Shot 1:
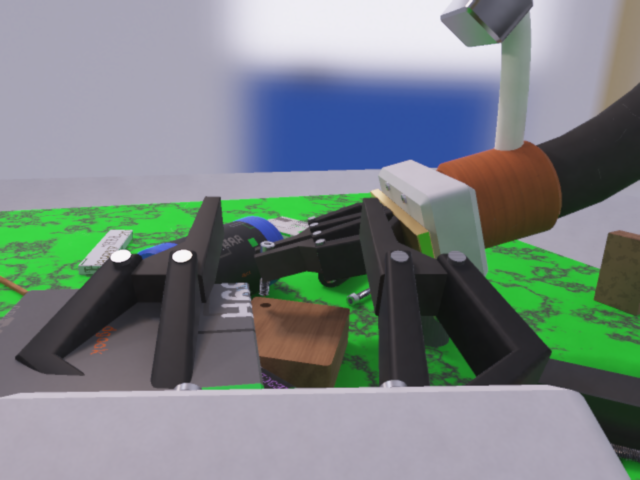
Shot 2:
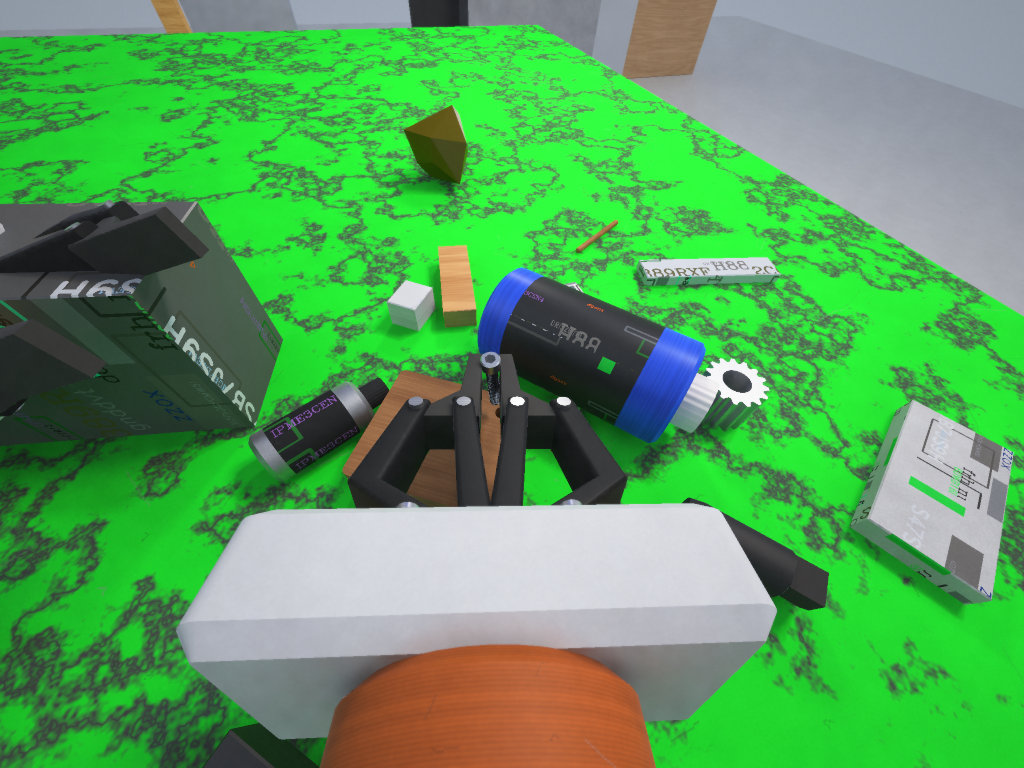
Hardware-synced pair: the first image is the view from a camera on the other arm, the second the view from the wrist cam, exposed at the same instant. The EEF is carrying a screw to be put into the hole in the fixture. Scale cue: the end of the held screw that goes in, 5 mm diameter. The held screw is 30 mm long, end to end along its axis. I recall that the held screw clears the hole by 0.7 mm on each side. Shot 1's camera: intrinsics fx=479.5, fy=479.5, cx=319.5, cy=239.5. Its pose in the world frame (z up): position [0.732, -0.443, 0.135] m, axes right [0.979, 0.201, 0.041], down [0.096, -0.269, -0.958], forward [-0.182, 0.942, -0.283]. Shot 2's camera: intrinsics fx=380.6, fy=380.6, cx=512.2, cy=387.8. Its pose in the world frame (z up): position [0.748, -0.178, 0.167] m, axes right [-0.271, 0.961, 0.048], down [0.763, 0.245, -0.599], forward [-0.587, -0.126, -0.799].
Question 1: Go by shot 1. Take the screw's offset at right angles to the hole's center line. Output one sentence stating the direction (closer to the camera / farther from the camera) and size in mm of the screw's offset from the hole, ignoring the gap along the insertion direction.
The screw is 3.1 mm closer to the camera.
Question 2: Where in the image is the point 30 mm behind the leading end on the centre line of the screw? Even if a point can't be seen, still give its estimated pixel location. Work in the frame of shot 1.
(267, 244)
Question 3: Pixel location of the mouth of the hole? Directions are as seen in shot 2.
(502, 412)
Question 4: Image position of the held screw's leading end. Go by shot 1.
(264, 293)
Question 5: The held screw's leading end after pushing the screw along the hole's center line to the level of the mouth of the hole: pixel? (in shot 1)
(264, 307)
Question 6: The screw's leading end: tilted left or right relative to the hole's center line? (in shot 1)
Left
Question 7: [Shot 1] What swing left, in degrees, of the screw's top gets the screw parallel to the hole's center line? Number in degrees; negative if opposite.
3
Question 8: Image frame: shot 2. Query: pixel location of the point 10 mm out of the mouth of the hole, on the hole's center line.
(502, 400)
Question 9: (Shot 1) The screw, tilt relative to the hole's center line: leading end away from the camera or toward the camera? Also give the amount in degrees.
Away, 4°
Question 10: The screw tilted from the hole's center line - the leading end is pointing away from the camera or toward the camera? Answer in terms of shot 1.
Away
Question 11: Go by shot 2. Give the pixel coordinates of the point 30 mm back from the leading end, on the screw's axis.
(490, 359)
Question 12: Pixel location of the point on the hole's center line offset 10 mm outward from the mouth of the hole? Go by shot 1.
(265, 288)
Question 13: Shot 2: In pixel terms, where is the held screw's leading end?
(495, 400)
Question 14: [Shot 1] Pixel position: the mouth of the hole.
(265, 305)
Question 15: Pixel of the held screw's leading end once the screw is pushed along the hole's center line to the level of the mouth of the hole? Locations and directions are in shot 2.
(495, 411)
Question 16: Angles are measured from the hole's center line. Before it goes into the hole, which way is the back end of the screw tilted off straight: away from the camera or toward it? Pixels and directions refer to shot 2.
The back end is tilted 3° toward the camera.
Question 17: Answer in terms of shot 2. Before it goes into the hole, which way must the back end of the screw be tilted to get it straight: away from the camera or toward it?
The back end must be tilted 3° away from the camera.
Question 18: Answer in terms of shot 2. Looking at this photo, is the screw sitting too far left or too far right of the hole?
It's sitting too far left.
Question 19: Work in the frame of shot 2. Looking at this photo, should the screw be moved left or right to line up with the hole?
It should be moved right.
